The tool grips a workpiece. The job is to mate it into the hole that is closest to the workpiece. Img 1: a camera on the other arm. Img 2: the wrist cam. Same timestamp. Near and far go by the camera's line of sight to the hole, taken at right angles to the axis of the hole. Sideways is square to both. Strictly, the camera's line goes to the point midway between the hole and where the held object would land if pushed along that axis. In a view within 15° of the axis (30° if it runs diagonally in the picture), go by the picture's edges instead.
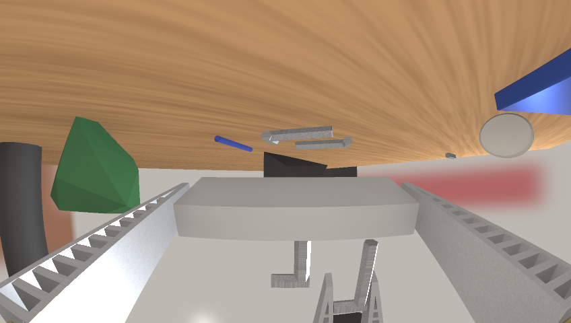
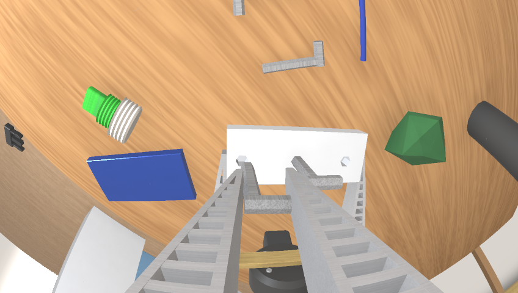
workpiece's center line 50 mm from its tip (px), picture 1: [358, 308]
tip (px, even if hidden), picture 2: [247, 167]
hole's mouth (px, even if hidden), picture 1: [379, 219]
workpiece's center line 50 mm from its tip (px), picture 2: [254, 207]
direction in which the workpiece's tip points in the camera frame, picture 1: [0.00, -0.97, -0.23]
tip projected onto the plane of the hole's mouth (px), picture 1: [374, 219]
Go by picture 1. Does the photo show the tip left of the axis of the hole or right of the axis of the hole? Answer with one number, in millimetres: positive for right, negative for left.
-2.5
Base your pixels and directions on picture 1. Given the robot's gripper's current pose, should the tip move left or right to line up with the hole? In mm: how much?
right, 2.5 mm
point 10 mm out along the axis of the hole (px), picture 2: [242, 166]
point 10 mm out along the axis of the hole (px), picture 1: [376, 236]
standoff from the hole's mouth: 13.6 mm
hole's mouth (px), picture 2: [242, 160]
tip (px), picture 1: [371, 242]
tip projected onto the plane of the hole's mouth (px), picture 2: [245, 160]
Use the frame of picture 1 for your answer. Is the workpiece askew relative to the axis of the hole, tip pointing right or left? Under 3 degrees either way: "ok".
ok
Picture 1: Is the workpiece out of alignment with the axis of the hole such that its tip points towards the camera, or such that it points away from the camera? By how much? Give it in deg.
0 degrees
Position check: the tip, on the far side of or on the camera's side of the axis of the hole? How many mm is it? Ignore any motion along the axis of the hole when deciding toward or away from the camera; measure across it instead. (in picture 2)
camera's side, 0.1 mm
